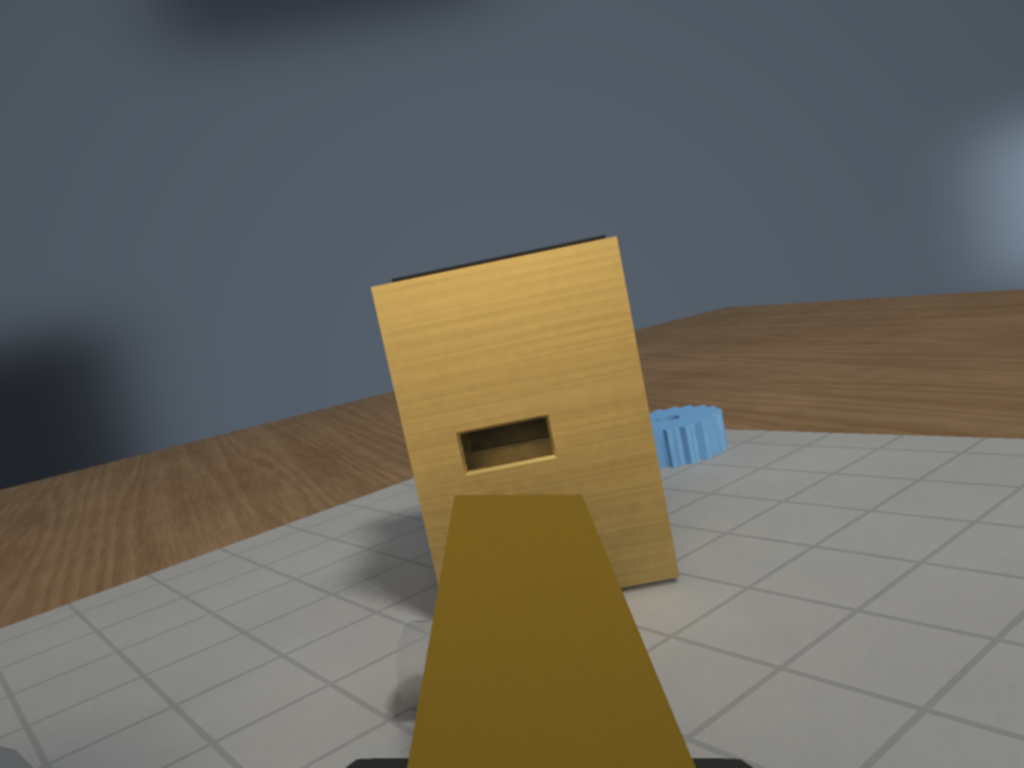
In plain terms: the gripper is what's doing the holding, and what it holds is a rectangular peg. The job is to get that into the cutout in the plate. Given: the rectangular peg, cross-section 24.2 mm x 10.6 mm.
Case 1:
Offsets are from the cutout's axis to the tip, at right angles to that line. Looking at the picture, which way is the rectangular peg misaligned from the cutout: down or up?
Up

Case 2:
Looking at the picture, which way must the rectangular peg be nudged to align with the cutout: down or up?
Down

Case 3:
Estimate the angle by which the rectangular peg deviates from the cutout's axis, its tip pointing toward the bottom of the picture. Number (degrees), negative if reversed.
1

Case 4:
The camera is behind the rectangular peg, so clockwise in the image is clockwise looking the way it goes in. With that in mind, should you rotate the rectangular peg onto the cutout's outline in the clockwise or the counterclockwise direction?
Rotate it in the counterclockwise direction.

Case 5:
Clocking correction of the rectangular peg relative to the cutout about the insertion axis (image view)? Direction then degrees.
CCW 12 deg

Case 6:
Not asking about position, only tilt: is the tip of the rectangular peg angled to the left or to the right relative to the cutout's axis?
Left

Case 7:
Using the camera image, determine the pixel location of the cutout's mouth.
[506, 445]

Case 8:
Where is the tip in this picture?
[518, 520]

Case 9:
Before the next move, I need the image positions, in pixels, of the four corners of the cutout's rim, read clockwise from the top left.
[459, 434], [545, 417], [553, 455], [467, 472]

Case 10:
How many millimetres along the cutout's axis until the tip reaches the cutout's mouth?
Unclear when looking along the axis: roughly 53 to 78 mm. A side view would settle it.

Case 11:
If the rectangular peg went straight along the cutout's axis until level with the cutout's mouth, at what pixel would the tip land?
[520, 440]

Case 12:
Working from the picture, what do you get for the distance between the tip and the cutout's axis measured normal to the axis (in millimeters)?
4.1 mm
